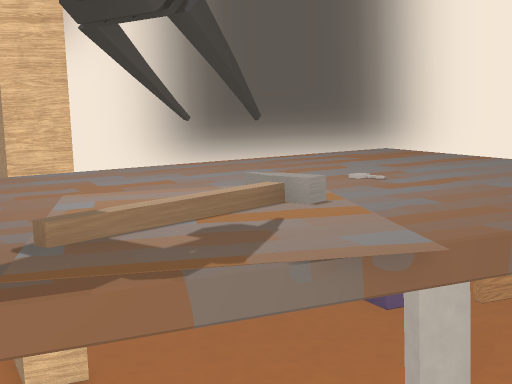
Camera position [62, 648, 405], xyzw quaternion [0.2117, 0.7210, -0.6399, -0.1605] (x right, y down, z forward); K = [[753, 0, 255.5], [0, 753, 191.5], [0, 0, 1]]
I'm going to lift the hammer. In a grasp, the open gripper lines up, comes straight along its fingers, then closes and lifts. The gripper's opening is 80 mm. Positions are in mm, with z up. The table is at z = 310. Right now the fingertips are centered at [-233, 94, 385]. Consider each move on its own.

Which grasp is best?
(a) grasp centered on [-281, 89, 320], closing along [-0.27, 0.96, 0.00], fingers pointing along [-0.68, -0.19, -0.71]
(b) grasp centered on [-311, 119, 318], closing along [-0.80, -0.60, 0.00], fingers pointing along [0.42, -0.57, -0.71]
(a)
